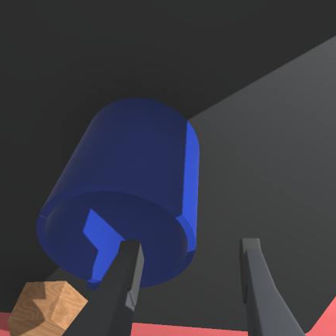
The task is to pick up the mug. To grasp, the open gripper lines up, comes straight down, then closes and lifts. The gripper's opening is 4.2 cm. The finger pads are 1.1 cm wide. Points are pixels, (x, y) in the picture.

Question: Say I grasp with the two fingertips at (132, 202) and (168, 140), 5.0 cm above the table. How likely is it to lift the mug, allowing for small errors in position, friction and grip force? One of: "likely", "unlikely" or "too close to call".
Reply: likely
